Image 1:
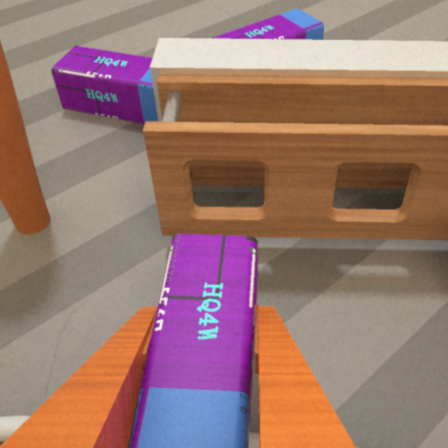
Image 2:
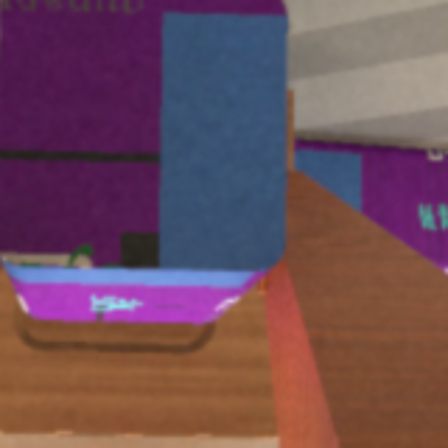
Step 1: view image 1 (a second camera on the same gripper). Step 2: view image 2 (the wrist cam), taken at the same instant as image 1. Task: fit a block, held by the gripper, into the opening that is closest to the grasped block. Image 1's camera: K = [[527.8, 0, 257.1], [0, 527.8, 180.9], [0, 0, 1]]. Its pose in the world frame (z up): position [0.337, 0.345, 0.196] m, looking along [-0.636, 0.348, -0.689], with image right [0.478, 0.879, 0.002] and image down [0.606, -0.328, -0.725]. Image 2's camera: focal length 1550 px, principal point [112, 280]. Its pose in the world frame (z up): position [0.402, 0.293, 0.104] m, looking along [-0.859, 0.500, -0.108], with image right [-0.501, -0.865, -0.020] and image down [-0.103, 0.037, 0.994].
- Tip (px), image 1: [216, 261]
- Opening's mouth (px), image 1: [226, 191]
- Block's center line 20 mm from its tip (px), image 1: [208, 325]
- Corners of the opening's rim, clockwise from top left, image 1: [185, 162], [264, 164], [264, 217], [192, 216]
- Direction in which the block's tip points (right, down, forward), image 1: [0.04, -0.68, 0.73]
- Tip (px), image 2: [124, 220]
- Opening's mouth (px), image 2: [115, 251]
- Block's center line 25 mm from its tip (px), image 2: [130, 184]
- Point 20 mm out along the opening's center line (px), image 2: [114, 229]
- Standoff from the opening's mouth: 27.7 mm
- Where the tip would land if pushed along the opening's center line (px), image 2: [124, 251]
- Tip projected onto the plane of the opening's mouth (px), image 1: [223, 191]

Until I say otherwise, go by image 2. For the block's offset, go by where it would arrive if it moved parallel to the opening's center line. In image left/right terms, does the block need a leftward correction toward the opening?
Yes

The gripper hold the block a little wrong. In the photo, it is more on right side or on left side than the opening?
Right side

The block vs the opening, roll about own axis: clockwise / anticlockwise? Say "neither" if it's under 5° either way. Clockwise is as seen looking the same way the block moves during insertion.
neither

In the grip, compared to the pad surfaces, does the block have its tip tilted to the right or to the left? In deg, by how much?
3° left

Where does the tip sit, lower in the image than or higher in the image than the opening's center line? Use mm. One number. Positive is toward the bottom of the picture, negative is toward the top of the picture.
0.0

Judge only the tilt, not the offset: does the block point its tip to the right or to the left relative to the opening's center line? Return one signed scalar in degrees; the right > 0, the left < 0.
-1

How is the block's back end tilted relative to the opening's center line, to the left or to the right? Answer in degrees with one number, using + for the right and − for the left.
1

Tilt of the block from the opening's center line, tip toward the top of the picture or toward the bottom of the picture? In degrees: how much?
0°

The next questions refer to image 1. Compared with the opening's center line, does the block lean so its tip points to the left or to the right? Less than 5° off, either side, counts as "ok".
ok

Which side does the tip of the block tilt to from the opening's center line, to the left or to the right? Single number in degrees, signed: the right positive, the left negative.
1
